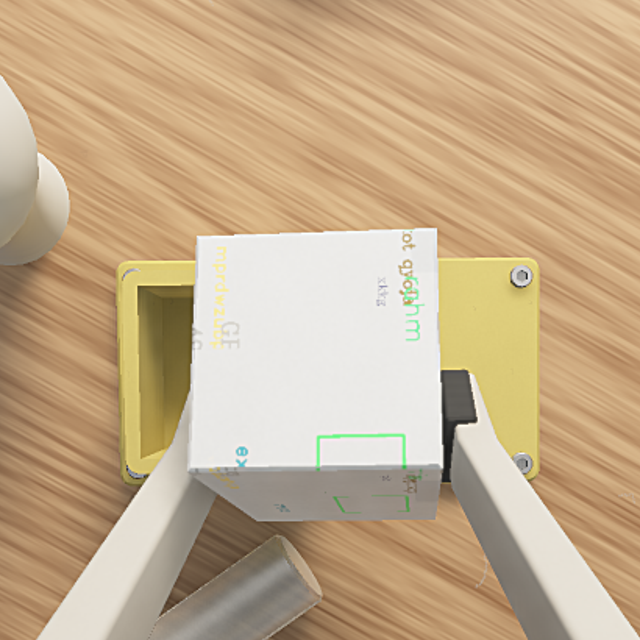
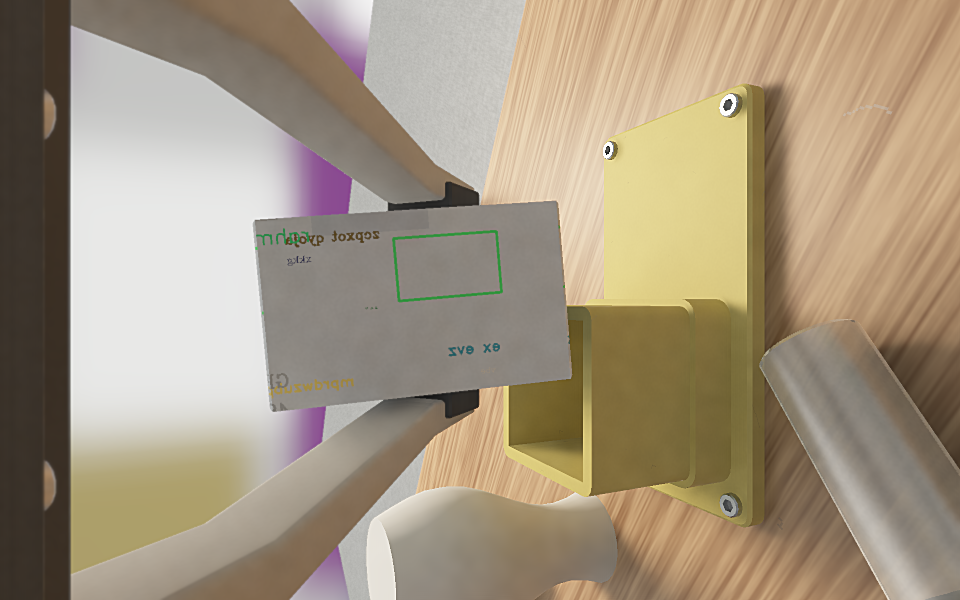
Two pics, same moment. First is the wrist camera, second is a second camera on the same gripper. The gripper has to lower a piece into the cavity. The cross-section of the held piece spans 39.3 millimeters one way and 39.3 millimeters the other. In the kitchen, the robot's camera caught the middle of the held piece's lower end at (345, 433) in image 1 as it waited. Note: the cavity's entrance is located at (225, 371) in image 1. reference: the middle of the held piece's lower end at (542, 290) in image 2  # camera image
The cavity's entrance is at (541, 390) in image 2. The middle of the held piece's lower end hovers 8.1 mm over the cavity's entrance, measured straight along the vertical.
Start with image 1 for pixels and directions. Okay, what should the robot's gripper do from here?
Tilt the piece's back end 5° right and 16° down in the image, pivoting on its leading end. Move the piece 28.0 mm left and 14.1 mm up in the image. Then guide it straight in.
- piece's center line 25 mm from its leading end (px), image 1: (336, 407)
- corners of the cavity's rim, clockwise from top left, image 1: (137, 285), (311, 284), (313, 457), (140, 459)
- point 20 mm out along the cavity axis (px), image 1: (214, 371)
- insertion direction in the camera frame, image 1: [-0.01, -0.05, 1.00]
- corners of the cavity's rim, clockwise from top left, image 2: (508, 316), (583, 320), (583, 482), (508, 445)
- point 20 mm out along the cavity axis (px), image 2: (476, 395)
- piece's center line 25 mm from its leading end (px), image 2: (444, 298)
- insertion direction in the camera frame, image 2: [0.91, 0.00, 0.42]
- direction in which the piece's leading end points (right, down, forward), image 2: [0.98, -0.09, 0.15]
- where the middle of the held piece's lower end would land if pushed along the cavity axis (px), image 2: (570, 290)
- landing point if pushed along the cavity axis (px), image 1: (345, 431)
